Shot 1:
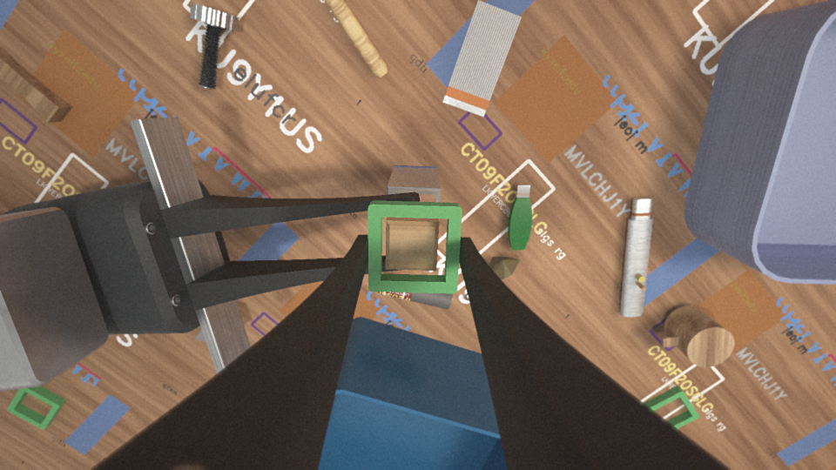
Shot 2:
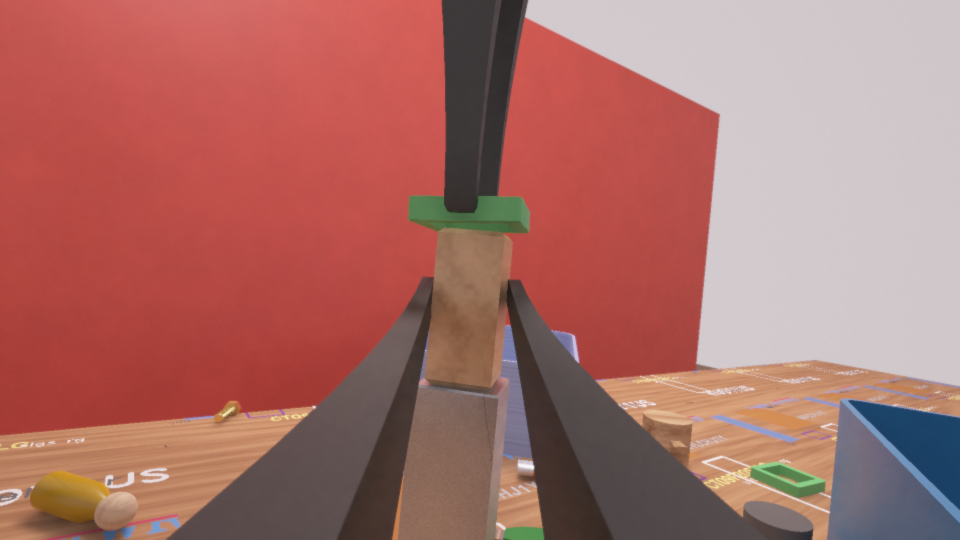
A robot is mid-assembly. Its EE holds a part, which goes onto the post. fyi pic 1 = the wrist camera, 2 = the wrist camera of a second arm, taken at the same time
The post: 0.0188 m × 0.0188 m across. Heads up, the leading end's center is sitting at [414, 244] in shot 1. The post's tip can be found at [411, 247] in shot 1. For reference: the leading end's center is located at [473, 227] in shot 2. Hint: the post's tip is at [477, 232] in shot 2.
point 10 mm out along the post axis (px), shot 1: [411, 258]
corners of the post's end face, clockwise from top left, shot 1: [389, 225], [435, 227], [433, 268], [389, 267]
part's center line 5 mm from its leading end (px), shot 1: [414, 248]
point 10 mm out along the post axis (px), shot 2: [481, 198]
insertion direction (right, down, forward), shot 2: [-0.09, 1.00, 0.00]
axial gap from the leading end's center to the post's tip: 1.4 mm
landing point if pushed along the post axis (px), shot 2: [472, 232]
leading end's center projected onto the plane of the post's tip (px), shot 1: [414, 243]
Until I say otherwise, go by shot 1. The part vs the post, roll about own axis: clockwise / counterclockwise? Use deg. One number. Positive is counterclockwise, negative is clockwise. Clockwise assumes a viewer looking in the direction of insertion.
0
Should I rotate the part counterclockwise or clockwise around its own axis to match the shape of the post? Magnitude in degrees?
0°
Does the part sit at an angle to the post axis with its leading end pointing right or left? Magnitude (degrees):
0°
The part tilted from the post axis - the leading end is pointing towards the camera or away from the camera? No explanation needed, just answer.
away
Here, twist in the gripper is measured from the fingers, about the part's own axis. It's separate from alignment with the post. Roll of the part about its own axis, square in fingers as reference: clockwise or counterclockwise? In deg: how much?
0°
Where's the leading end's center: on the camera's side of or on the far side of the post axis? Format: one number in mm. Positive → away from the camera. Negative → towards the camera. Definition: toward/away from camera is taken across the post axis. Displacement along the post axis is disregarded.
-1.7
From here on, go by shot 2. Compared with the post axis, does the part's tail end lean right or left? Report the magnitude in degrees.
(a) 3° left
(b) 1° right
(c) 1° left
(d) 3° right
a
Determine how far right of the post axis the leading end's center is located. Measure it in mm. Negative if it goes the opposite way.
-1.5
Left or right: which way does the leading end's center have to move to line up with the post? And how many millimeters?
right, 1.5 mm
